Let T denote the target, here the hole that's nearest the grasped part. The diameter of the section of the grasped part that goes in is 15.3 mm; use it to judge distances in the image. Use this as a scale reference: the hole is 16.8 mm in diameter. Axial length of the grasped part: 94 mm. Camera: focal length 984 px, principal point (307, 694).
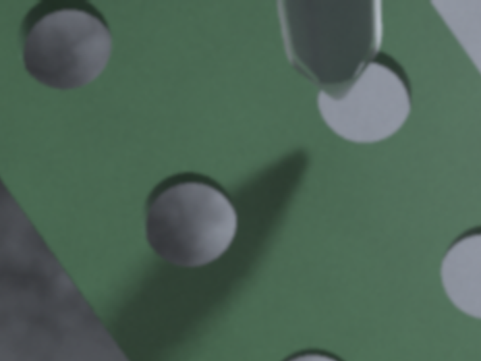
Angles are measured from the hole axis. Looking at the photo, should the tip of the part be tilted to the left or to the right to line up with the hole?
To the left.
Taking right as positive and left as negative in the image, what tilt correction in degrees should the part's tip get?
-6°
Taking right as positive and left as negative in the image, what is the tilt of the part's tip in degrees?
6°
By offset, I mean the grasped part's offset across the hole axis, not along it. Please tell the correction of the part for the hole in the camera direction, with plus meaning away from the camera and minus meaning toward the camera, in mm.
+4 mm
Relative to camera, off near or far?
Near
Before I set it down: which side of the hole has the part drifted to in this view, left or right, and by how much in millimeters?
Left, 5 millimeters
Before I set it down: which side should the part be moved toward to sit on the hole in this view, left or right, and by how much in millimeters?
Right, 5 millimeters
